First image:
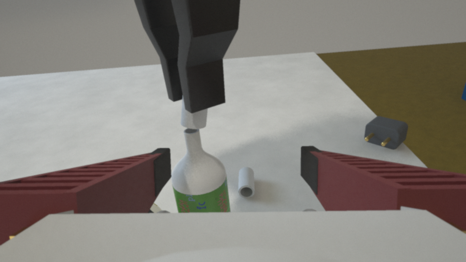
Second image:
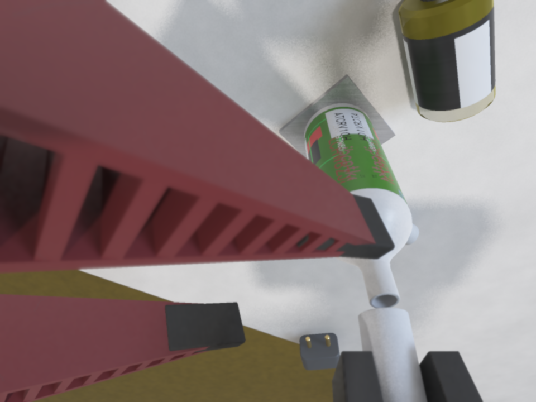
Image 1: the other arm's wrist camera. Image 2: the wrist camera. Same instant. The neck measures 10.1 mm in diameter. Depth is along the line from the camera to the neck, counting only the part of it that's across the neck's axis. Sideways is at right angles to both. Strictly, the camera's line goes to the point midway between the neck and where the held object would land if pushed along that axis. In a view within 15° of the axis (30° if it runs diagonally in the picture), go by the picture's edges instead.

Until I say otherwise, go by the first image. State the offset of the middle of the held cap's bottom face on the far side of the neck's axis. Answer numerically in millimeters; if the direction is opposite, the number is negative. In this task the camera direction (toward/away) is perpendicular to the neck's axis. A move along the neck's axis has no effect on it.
-0.8
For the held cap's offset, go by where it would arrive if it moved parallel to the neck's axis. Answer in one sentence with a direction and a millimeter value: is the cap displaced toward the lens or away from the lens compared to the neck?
It is displaced 0.8 mm toward the lens.
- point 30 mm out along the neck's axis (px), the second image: [412, 399]
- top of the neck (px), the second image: [384, 301]
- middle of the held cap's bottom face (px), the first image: [193, 124]
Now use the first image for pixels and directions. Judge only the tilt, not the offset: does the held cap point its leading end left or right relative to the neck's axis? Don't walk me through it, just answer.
left
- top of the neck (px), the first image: [191, 130]
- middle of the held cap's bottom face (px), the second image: [382, 314]
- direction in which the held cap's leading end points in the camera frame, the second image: [0.01, -0.83, 0.56]
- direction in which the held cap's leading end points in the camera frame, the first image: [-0.12, 0.93, 0.34]
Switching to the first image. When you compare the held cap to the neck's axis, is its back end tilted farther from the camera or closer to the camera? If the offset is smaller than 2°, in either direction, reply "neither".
farther
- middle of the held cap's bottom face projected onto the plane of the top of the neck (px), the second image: [379, 303]
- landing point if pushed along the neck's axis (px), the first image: [194, 130]
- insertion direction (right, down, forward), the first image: [0.09, 0.89, 0.46]
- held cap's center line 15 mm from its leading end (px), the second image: [391, 364]
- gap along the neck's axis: 4.0 mm
